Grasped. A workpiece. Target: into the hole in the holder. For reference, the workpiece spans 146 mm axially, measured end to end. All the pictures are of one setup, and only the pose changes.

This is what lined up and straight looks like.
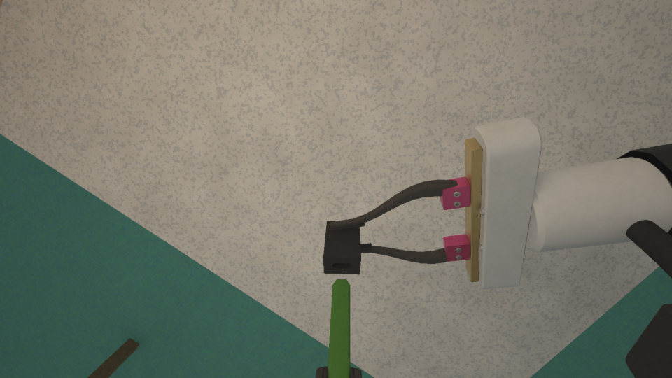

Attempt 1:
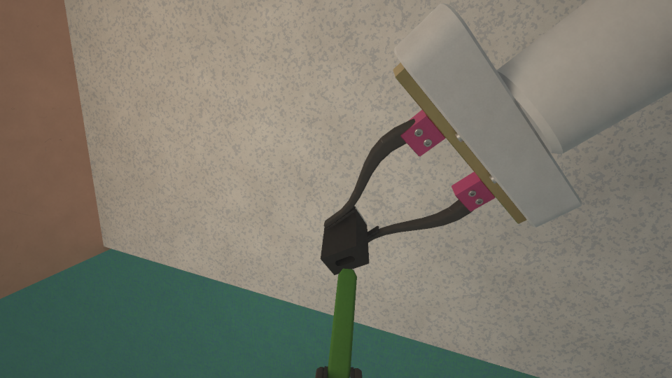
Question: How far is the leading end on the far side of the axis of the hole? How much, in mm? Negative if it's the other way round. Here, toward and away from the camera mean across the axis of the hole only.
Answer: +1.2
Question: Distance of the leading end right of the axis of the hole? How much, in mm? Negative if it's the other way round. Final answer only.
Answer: +2.2
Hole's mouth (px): (344, 261)
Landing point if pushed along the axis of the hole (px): (348, 262)
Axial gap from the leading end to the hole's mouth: 5.5 mm

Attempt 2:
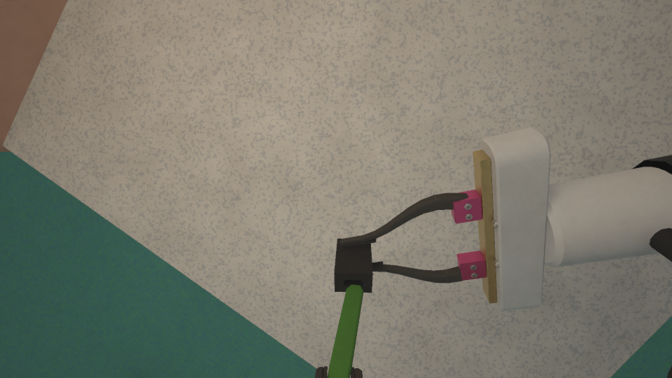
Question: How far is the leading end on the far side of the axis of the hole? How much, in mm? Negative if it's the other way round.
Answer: -0.2
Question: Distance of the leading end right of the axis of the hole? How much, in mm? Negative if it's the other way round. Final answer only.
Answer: +1.7
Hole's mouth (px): (353, 283)
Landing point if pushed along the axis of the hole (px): (355, 283)
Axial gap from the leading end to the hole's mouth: 2.6 mm

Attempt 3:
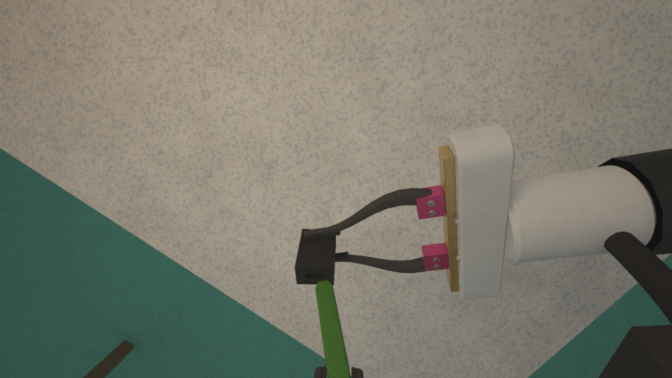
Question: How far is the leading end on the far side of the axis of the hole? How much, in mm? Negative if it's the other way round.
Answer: -1.0
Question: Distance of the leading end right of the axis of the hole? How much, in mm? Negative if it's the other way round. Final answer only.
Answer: +5.9
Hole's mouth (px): (314, 276)
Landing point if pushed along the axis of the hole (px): (323, 276)
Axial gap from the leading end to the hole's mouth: 4.3 mm
